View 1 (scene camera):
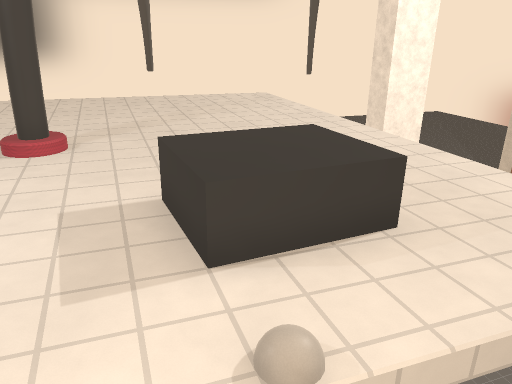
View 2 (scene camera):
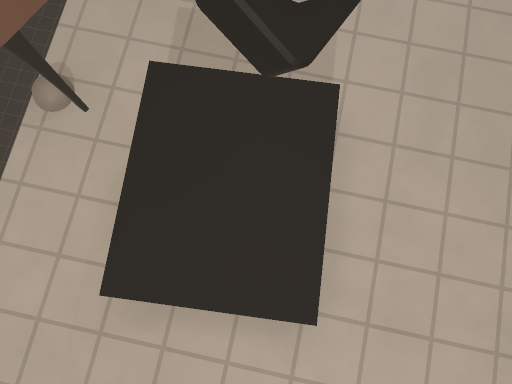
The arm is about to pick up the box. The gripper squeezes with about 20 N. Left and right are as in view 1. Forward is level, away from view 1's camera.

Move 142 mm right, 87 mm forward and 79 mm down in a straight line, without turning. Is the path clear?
No
